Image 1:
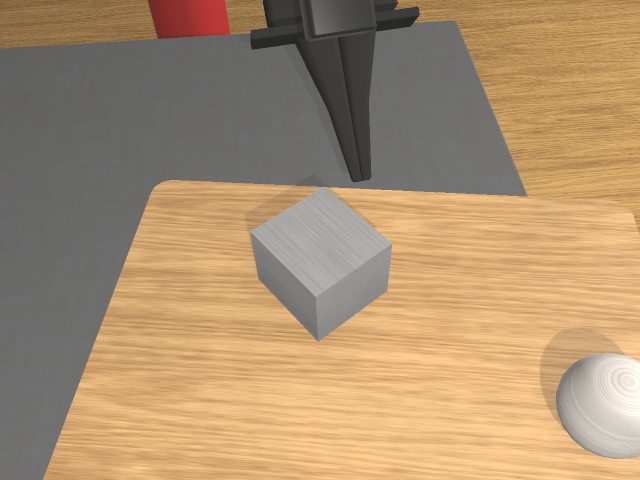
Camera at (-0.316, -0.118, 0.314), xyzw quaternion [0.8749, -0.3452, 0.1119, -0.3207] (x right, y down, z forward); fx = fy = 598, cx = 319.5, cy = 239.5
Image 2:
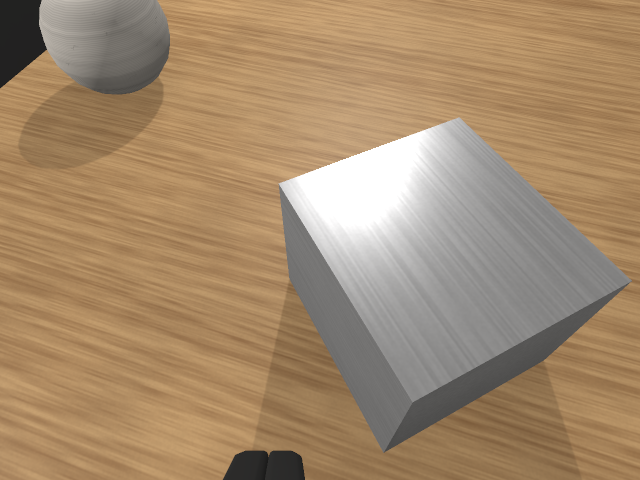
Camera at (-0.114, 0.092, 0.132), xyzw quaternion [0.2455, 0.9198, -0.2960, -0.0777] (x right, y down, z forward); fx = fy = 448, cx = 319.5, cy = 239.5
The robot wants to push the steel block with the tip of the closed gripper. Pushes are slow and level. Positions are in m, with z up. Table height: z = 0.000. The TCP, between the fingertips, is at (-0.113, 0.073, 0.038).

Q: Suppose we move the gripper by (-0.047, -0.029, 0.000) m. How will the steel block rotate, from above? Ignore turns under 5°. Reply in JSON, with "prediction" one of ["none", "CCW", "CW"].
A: {"prediction": "CW"}

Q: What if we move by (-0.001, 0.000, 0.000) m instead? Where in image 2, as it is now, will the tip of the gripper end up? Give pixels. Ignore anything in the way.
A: (273, 457)

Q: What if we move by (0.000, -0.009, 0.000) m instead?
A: (248, 416)

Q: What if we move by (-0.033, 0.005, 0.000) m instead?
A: (425, 395)
